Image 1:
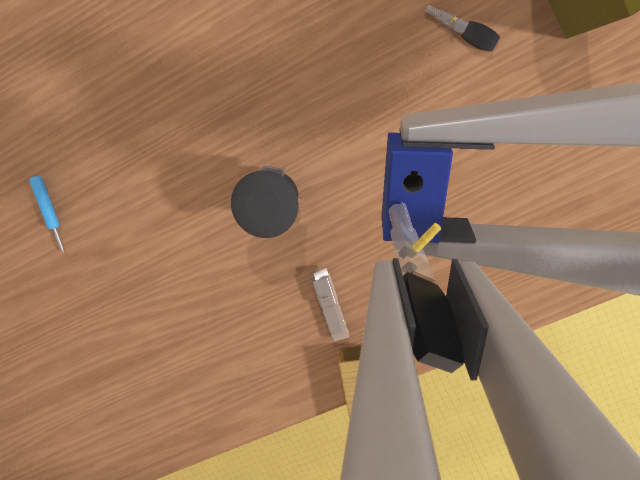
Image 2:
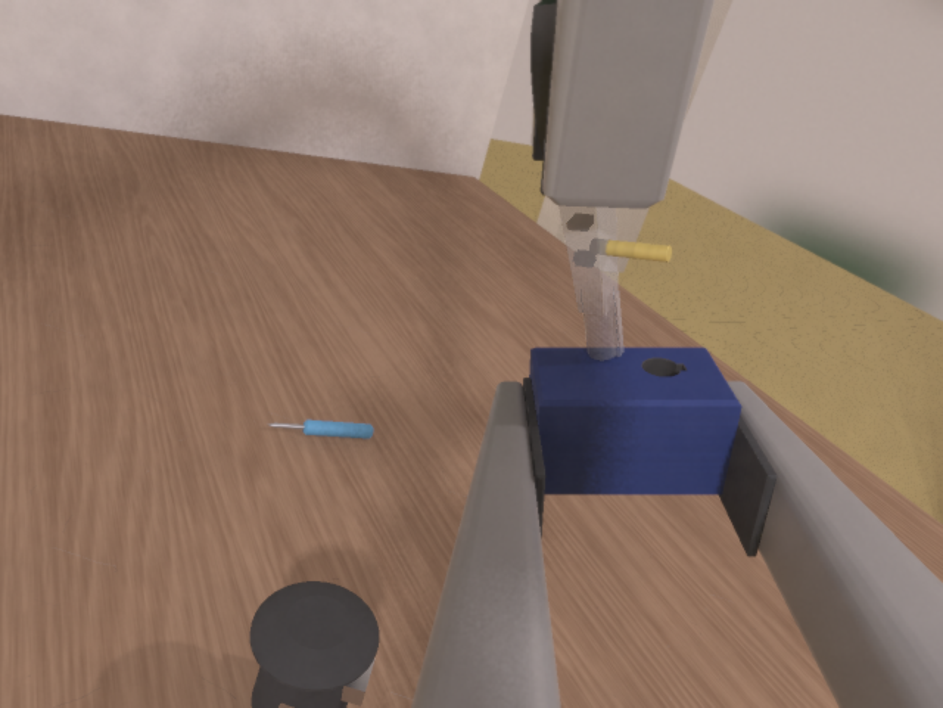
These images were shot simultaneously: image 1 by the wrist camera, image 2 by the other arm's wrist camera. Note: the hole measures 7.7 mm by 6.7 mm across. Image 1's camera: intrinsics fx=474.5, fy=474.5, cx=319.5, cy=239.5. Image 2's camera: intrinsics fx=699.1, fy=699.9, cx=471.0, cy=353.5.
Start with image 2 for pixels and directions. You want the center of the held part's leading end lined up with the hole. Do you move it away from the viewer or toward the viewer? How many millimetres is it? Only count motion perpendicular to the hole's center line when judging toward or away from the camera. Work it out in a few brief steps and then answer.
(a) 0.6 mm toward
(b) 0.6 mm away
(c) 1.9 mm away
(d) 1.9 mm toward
Image 2: leading end at [603, 351], hole at [661, 367]
Image 1: leading end at [396, 210], hole at [413, 183]
Let g be the gap along the axis, d the offset away from image 2's camera, and s the offset to the right in image 2
s ≈ -10.9 mm
In image 2 it looks 1.4 mm out along the axis: 0.87 g + 0.48 d + 0.02 s = 1.4
In image 1 it looks -7.5 mm across the axis (right is positive): -0.84 d + 0.54 s = -7.5
Solving: g = 0.8 mm, d = 1.9 mm
=> d
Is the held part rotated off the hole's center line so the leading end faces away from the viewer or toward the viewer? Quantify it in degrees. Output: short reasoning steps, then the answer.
If it were straight, the held part would be seen about 62° from end-on
It's seen about 53° from end-on
Its rear end leans 62 - 53 = 9° toward the viewer, so its leading end points away from the viewer
=> Away, 9°
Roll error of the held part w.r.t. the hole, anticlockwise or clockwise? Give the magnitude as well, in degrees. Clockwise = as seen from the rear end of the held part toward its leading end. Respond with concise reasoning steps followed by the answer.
Across its leading end, its midline runs from [586, 348] to [620, 354]
Matched to the hole, that would run from [585, 354] to [621, 348]
So it's rolled about 32° clockwise
=> Clockwise, 32°
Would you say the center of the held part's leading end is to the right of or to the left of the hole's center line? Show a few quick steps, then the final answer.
Leading end at [603, 351], hole at [661, 367]
Gap along the axis ≈ 0.8 mm
Pushed straight in, it lands at [602, 354]
Its miss has a component of 59.5 px to the left
Scale that way ≈ 5.46 px/mm
Offset = 59.5 / 5.46 = 10.9 mm
=> Left
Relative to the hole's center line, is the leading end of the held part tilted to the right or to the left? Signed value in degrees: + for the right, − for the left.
9
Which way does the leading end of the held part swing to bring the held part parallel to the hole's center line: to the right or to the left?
Left
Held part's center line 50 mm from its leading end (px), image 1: [429, 323]
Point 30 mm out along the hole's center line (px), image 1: [423, 225]
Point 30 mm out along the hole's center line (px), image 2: [685, 208]
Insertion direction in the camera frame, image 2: [0.00, 0.87, 0.49]
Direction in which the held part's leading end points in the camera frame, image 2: [0.19, 0.79, 0.59]
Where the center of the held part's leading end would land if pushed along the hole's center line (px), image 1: [396, 209]
